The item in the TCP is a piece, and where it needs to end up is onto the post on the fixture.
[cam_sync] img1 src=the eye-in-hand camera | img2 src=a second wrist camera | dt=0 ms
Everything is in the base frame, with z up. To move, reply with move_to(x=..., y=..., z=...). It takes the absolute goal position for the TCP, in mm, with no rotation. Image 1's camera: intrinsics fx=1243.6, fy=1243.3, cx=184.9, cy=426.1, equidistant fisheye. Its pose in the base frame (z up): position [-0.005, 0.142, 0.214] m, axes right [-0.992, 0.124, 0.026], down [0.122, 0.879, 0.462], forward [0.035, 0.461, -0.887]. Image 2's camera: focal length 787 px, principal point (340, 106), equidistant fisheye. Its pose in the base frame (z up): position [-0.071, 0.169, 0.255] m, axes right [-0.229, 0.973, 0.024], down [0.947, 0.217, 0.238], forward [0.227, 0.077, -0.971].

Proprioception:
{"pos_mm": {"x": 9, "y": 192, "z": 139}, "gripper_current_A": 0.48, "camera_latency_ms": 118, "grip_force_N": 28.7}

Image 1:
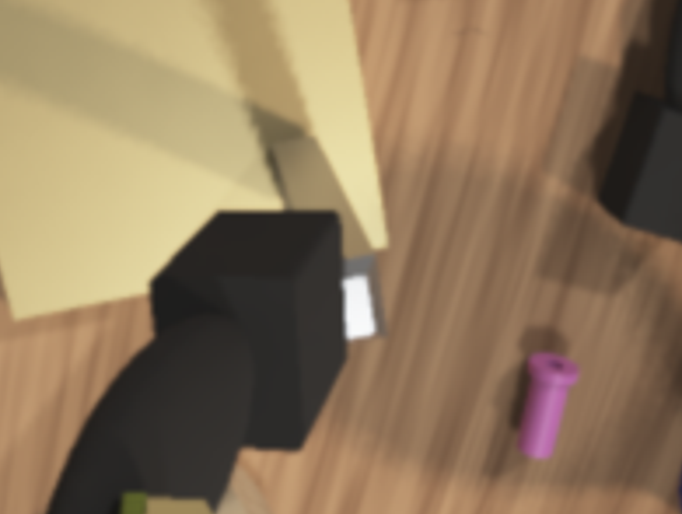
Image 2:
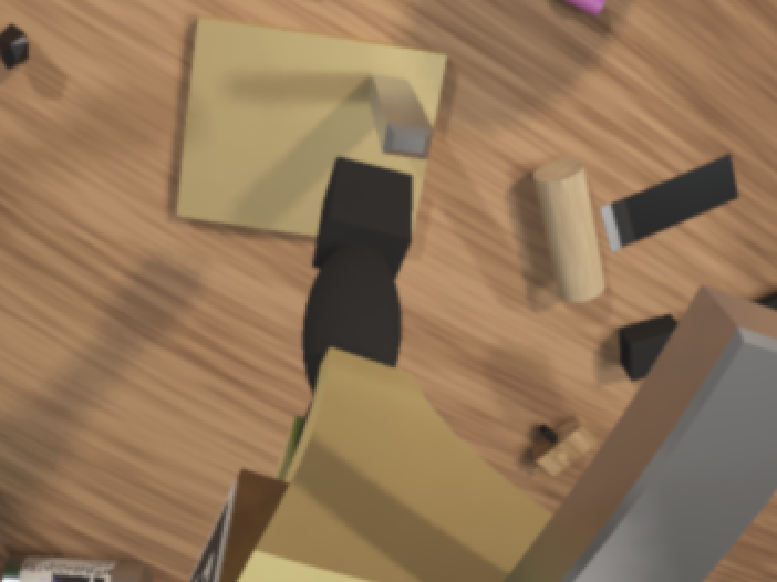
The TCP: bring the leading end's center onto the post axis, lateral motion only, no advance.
move_to(x=0, y=201, z=139)
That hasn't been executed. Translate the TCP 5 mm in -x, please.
move_to(x=4, y=192, z=139)
